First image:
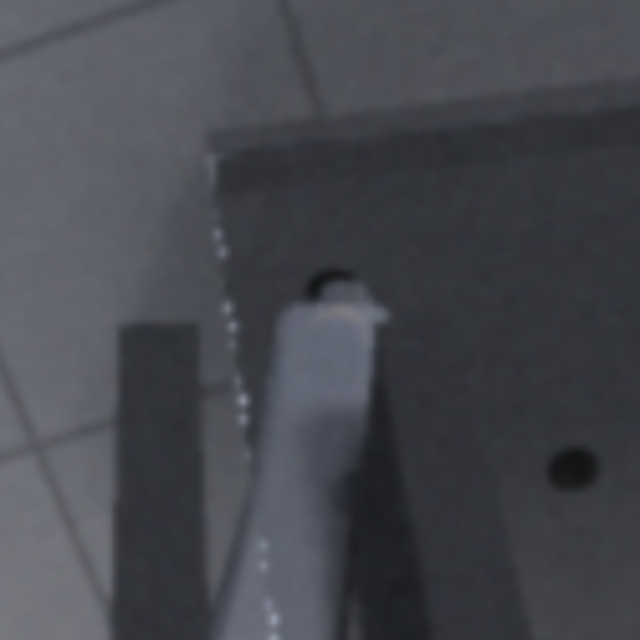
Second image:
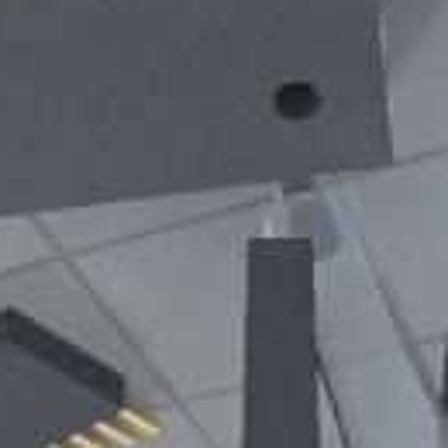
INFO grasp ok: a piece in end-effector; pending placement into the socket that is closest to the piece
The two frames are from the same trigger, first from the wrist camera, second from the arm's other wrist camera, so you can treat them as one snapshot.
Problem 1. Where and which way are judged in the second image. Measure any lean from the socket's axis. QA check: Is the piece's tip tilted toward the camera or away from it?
The tip is tilted 9° away from the camera.

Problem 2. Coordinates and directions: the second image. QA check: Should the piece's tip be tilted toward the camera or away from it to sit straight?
The tip should be tilted 9° toward the camera.

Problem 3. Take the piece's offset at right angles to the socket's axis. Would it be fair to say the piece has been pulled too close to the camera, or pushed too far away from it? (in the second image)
pushed

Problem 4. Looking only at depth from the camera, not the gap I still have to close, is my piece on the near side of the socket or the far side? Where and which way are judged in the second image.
It's on the far side.

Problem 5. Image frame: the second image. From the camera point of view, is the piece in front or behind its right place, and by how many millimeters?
Behind, 3.4 mm

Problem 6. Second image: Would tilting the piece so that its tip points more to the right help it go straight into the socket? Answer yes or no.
yes
